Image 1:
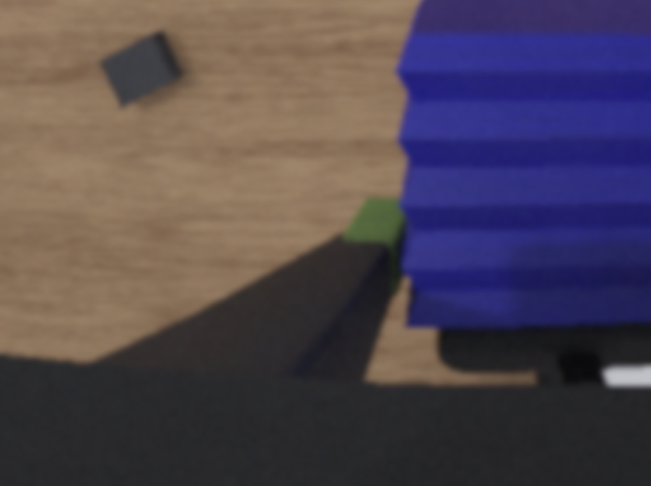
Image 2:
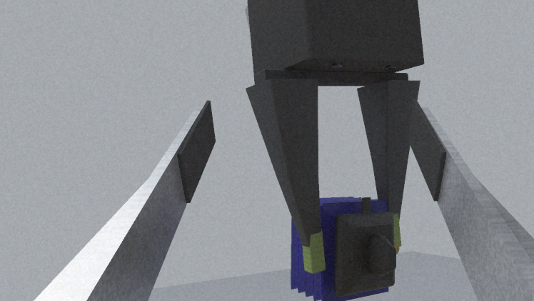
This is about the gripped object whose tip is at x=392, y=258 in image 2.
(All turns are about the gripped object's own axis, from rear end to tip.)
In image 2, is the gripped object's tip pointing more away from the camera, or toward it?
toward
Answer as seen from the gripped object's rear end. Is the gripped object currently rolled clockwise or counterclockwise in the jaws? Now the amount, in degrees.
7 degrees counterclockwise
